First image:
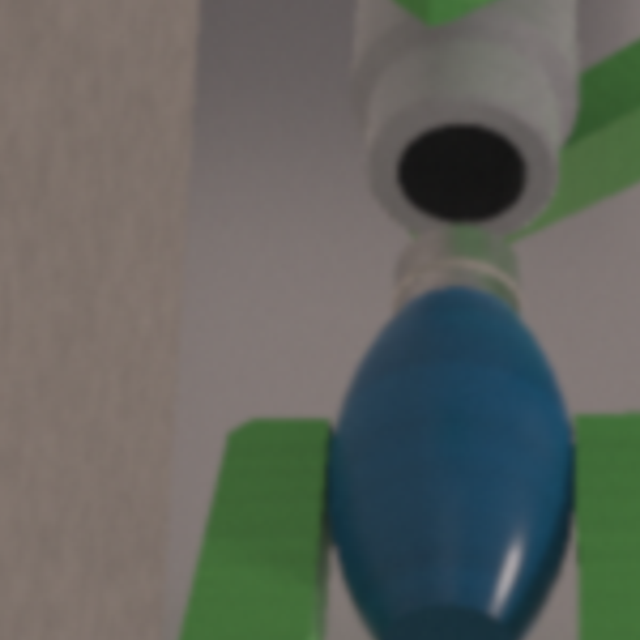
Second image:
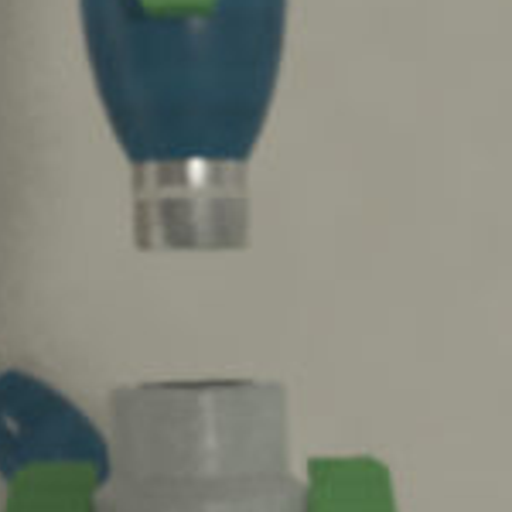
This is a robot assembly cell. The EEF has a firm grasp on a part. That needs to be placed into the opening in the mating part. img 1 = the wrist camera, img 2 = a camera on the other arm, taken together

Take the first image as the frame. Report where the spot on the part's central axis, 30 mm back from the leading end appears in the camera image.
(449, 600)
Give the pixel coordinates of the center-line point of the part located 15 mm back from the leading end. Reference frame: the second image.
(185, 51)
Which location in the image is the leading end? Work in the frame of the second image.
(192, 249)
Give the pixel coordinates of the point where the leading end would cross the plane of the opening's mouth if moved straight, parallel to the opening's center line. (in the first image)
(462, 174)
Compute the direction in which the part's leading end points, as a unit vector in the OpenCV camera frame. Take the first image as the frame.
[0.01, -0.74, 0.67]
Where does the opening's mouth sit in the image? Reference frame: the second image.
(197, 384)
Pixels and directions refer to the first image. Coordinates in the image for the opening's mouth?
(462, 174)
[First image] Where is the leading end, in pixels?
(459, 271)
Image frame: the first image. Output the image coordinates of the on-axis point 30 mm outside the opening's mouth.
(453, 475)
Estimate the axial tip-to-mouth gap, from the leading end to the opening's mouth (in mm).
10.5 mm
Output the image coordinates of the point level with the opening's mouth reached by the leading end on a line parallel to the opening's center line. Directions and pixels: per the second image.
(197, 384)
